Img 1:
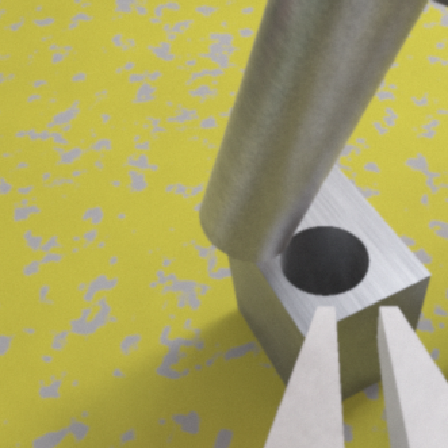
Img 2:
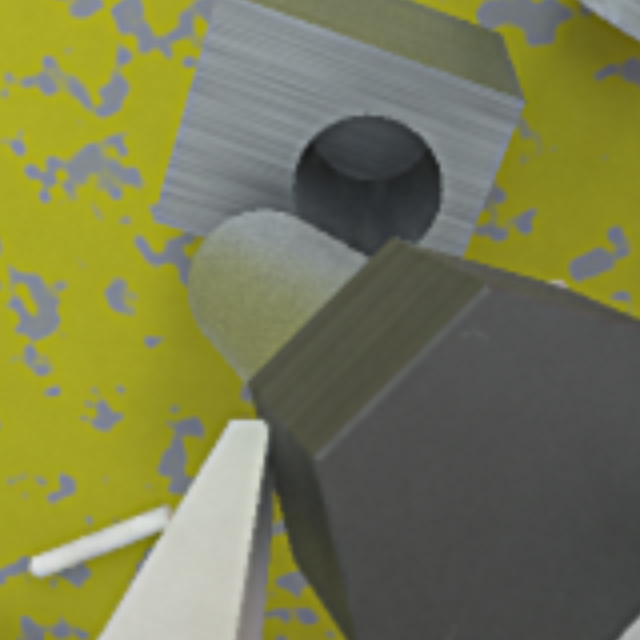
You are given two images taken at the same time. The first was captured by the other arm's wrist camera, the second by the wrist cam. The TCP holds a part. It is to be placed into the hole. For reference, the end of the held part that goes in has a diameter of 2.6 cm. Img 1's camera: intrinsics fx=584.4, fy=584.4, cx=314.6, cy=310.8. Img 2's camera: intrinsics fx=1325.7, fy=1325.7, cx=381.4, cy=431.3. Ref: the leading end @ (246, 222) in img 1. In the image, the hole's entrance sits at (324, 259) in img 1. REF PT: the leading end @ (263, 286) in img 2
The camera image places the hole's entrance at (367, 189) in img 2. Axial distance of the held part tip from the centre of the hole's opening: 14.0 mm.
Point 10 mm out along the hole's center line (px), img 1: (325, 236)
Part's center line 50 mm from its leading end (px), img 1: (310, 79)
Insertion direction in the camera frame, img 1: [0.00, 0.56, 0.83]
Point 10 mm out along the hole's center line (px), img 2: (366, 207)
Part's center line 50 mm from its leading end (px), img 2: (345, 354)
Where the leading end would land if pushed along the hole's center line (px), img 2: (269, 257)
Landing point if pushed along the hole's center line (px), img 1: (250, 254)
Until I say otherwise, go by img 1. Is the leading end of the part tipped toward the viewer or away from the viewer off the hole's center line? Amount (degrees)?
Away, 6°
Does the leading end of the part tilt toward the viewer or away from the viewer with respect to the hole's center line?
Away
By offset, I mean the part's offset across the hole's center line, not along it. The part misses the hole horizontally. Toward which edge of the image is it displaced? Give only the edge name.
left
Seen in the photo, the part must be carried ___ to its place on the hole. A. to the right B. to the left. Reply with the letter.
A
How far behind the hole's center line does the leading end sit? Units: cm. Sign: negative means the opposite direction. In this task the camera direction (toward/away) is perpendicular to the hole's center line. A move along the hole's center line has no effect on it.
+0.33
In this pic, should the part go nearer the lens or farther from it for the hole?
Nearer
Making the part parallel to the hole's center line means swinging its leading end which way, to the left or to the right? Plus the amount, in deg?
Right, 20°
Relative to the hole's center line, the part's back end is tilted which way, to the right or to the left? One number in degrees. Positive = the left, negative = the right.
-20
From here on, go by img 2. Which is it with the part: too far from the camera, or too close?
Too far from the camera, 15.5 mm.
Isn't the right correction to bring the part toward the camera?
Yes
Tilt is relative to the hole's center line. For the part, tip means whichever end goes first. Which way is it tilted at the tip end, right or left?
left
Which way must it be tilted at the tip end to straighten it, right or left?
right
